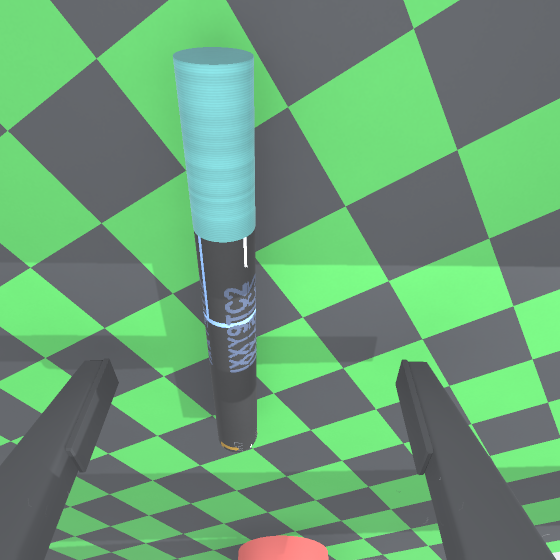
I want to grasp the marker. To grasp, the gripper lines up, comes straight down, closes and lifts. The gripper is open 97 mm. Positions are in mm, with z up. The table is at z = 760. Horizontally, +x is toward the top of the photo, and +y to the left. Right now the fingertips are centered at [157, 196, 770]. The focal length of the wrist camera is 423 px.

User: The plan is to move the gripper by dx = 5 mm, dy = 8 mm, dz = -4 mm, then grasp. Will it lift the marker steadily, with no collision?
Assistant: Yes
